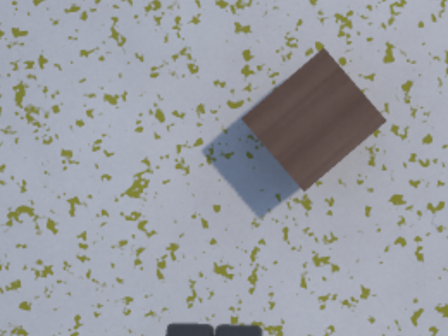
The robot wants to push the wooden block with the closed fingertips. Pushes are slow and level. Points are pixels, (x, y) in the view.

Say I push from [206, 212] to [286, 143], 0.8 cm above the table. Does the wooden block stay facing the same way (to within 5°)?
Yes
